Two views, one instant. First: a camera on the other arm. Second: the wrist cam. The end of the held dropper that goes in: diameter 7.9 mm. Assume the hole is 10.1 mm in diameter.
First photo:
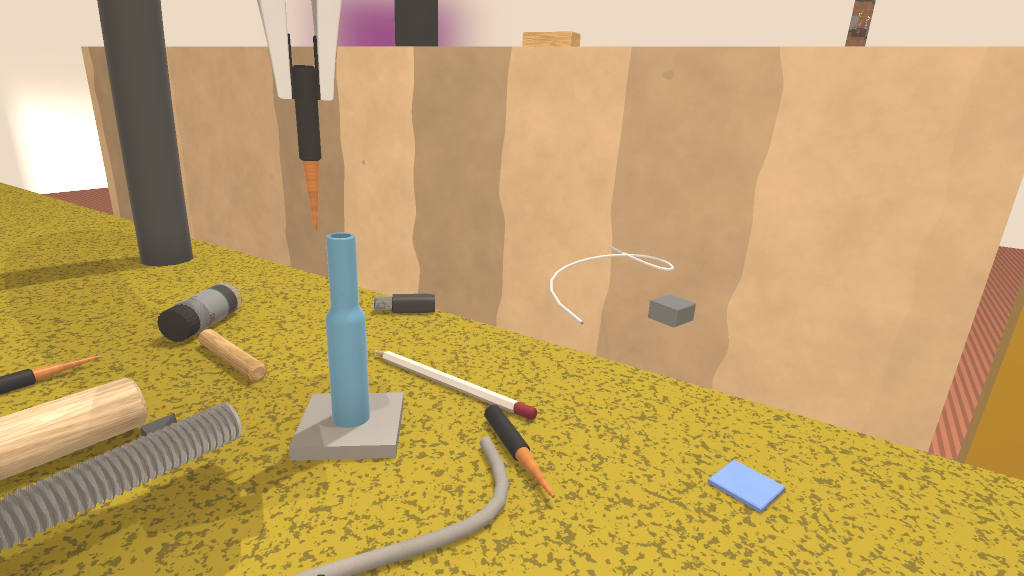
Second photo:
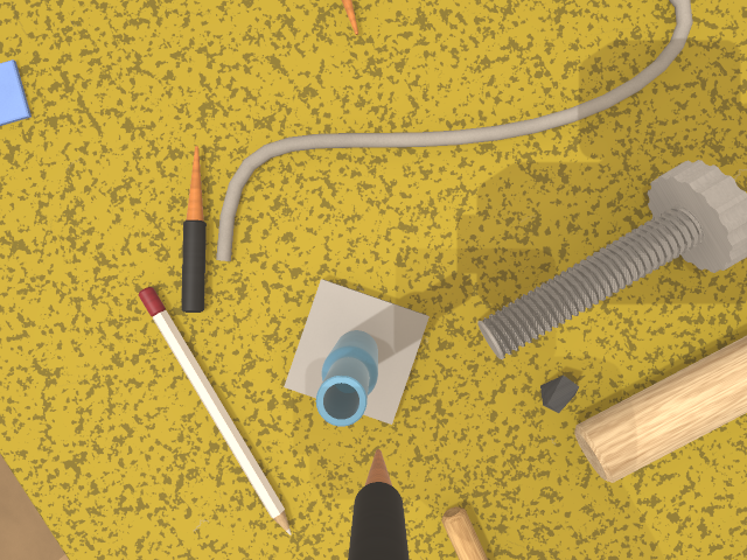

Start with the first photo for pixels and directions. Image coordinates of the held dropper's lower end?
[315, 230]
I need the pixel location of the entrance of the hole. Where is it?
[340, 235]
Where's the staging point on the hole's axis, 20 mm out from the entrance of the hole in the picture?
[338, 195]
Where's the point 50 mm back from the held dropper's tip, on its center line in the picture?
[308, 128]
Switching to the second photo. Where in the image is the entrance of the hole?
[341, 401]
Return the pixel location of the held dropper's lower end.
[378, 452]
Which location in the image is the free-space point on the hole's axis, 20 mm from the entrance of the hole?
[335, 419]
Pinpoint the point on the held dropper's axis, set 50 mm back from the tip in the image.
[378, 538]
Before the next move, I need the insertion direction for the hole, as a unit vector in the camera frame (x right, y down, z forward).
[0.01, 0.00, 1.00]
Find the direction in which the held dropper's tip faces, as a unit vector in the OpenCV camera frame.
[0.01, 0.00, 1.00]
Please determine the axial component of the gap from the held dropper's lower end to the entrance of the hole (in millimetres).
0.2 mm
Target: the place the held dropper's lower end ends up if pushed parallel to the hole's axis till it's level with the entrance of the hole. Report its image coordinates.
[378, 452]
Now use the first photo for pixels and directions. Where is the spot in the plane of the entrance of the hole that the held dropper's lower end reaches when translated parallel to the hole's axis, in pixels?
[315, 230]
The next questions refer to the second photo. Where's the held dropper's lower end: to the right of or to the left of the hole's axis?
right
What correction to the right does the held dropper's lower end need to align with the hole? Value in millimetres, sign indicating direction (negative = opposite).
-11.8
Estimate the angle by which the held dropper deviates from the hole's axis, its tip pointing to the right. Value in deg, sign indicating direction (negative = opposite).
0
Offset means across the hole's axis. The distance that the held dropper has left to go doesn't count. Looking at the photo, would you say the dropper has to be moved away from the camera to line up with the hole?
No
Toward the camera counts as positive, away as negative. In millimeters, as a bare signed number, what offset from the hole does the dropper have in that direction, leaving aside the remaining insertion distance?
-12.5
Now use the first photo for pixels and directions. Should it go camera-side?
Yes.
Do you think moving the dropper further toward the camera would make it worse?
No
